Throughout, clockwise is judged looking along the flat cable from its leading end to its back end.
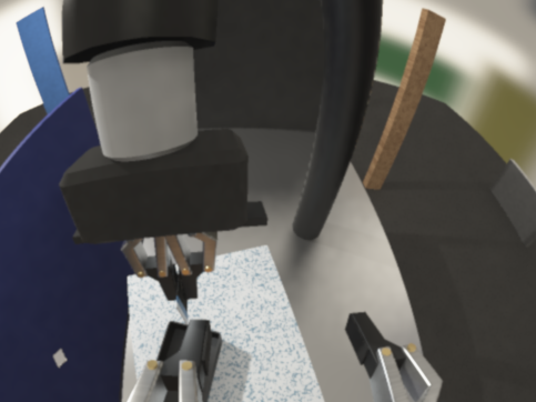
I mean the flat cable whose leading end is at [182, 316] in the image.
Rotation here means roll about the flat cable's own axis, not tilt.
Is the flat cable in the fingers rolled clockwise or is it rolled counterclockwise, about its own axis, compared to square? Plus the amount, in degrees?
Counterclockwise, 9°
